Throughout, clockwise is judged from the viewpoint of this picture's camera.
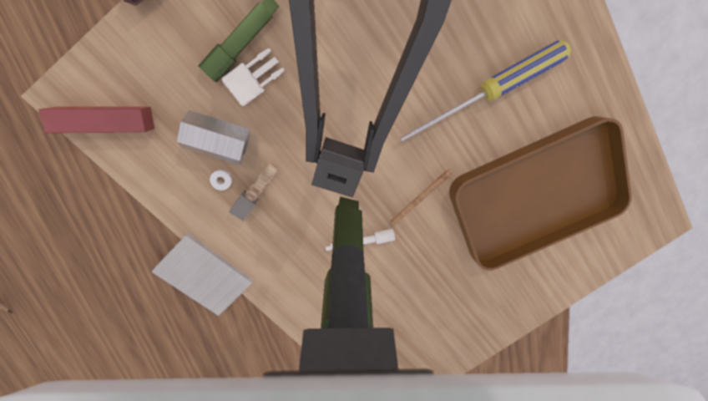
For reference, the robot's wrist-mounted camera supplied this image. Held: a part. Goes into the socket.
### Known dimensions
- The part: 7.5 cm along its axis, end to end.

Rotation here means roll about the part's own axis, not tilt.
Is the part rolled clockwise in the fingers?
Yes

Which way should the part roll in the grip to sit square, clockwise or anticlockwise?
Anticlockwise
